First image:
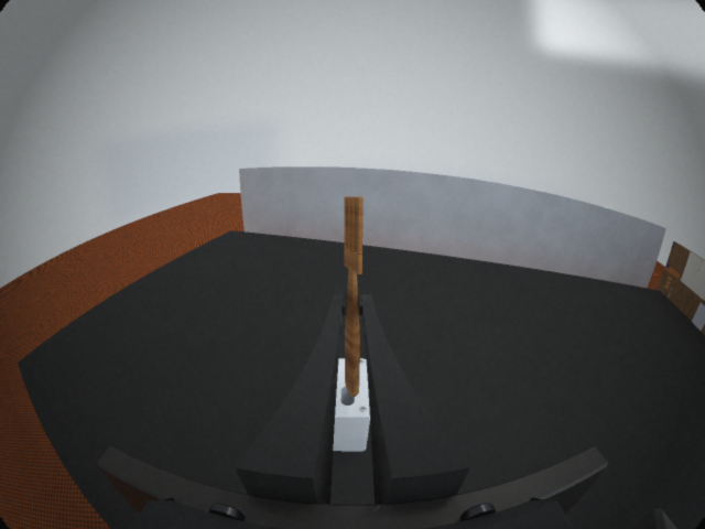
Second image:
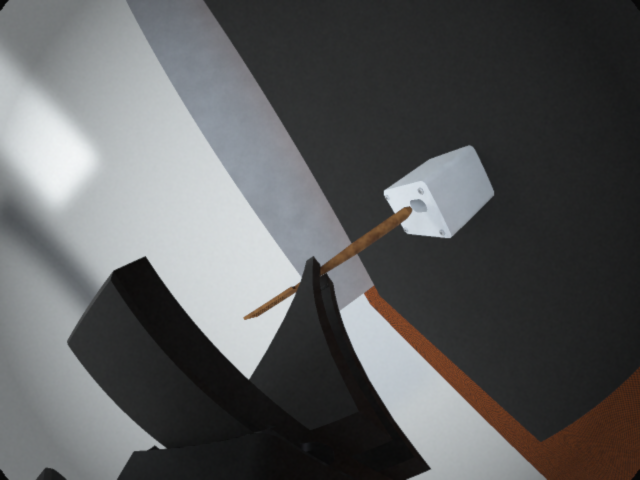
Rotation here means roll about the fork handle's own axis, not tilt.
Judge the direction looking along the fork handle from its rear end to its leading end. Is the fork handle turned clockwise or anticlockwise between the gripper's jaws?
Anticlockwise
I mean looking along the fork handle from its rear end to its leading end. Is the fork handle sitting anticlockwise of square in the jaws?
Yes
